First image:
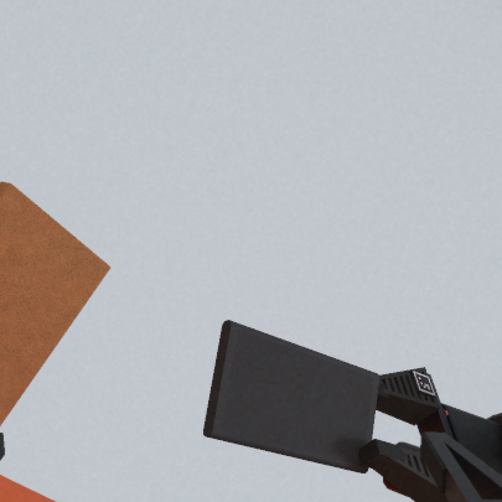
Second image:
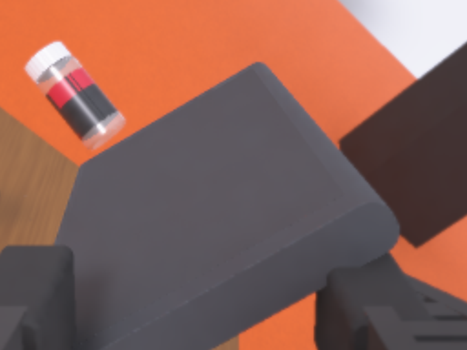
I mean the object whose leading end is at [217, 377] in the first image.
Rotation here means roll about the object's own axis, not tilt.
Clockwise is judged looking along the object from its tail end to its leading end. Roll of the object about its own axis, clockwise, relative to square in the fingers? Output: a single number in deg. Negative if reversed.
-30.4
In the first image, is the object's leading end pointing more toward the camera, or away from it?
Toward
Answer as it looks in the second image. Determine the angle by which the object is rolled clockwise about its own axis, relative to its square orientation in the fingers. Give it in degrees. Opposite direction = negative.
-30.4
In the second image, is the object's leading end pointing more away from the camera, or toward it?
Away
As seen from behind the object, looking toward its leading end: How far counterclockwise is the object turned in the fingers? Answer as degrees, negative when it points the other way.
30.4
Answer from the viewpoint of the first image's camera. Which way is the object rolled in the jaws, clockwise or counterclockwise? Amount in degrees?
Clockwise, 30.4 degrees
